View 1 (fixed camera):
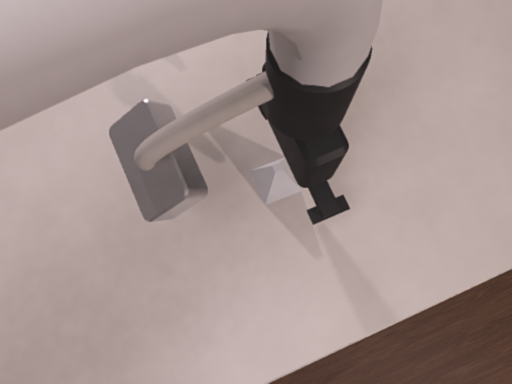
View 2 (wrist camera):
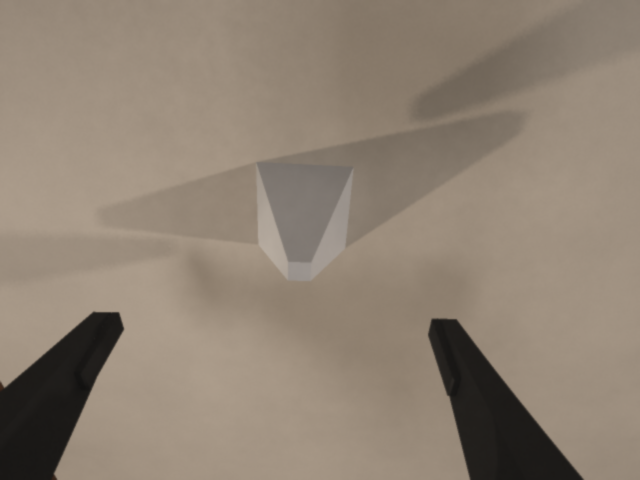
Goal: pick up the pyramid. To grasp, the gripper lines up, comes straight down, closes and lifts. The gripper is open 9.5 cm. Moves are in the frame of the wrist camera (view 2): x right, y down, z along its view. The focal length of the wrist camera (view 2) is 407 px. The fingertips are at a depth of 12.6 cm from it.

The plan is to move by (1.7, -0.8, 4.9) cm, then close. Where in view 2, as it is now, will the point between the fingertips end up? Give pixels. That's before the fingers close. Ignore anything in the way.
(327, 280)

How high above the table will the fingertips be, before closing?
1.4 cm

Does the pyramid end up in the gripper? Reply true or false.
false
